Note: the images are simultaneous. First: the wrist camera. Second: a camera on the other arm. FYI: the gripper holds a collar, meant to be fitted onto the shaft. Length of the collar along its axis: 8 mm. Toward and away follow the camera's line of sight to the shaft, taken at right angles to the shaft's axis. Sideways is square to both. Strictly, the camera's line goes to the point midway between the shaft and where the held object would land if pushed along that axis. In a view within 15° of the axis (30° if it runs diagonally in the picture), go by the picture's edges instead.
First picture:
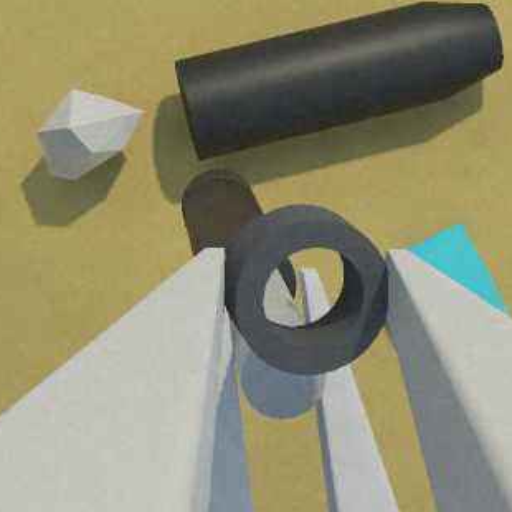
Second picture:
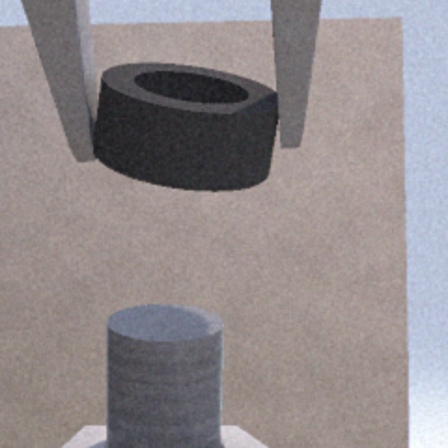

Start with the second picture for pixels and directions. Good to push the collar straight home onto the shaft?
No. Tilt the collar's rear end 7° left and 4° farther from the camera, pivoting on its leading end. Shift the collar 1.2 mm left and 14.7 mm closer to the camera. Then slide it straight on.
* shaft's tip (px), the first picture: x=283, y=377
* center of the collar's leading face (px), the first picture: x=296, y=278
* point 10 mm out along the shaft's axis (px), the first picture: x=293, y=403
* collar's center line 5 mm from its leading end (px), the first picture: x=307, y=291
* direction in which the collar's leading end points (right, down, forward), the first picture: [-0.23, -0.16, 0.96]
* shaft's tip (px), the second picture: x=165, y=322
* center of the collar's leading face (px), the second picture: x=180, y=162
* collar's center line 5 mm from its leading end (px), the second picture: x=187, y=113
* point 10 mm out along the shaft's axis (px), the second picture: x=166, y=214
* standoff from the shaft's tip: 11.3 mm
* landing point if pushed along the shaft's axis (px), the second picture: x=178, y=274
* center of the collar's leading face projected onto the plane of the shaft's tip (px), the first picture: x=285, y=257
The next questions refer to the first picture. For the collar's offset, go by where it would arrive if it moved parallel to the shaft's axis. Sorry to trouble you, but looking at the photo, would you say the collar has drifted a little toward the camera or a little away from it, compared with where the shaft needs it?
toward
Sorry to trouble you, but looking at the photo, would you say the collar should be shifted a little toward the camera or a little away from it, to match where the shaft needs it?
away
